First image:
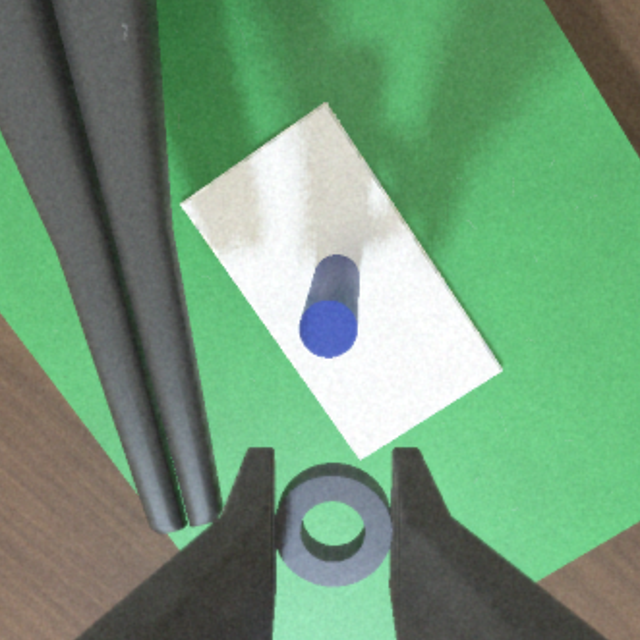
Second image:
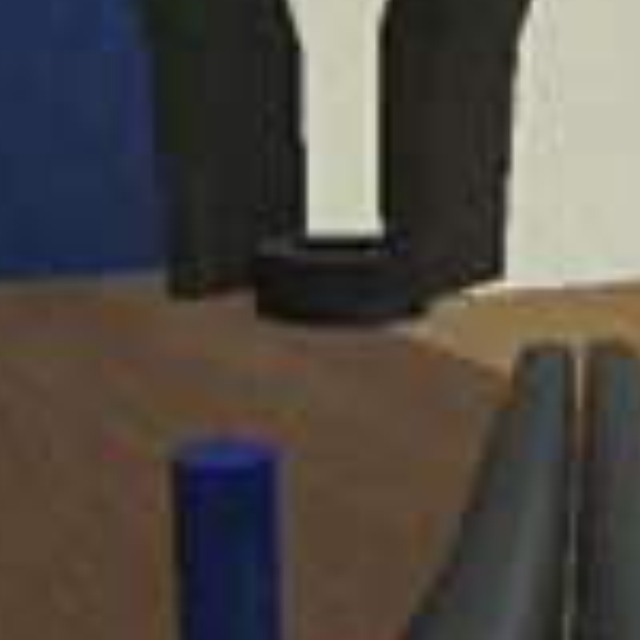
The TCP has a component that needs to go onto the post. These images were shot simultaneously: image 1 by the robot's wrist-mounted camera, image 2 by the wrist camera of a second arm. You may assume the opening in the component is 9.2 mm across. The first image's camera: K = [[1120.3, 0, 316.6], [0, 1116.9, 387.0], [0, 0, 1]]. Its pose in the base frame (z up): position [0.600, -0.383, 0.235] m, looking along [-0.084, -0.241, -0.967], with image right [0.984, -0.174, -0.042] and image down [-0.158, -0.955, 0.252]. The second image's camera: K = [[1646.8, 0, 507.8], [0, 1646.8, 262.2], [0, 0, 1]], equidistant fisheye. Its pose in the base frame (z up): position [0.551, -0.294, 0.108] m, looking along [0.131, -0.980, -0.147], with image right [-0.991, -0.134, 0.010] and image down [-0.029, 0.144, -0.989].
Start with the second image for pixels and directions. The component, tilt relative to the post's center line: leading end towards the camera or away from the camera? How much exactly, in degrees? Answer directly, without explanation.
0°
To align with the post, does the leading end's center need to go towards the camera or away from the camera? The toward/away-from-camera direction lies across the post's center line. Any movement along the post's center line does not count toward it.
Towards
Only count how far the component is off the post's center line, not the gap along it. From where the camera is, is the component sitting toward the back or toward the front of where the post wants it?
back
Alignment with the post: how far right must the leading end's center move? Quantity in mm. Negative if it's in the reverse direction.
-10
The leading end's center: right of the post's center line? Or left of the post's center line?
Right
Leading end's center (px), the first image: (333, 516)
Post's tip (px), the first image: (328, 329)
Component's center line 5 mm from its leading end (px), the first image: (332, 528)
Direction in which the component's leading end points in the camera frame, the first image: [0.04, -0.25, 0.97]
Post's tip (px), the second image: (223, 453)
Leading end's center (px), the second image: (342, 312)
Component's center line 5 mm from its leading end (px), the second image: (341, 259)
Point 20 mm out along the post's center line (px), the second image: (218, 203)
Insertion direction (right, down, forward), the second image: [-0.01, 0.99, 0.15]
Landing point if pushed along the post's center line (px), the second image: (342, 384)
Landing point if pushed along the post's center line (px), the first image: (335, 499)
